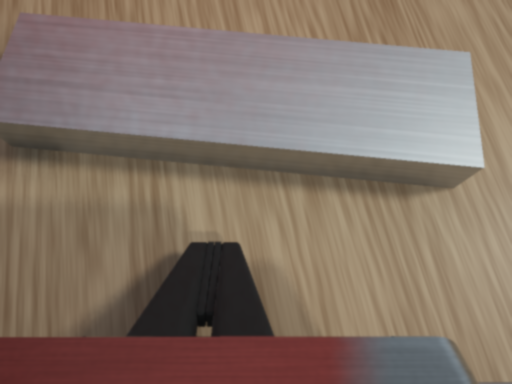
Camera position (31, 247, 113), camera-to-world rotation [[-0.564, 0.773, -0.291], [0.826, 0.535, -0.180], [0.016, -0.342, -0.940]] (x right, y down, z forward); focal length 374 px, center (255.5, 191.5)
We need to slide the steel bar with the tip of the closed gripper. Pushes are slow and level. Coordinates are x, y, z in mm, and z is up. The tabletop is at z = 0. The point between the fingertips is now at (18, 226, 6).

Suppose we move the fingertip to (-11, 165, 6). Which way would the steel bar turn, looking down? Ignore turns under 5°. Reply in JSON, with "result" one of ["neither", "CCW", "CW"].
{"result": "CW"}
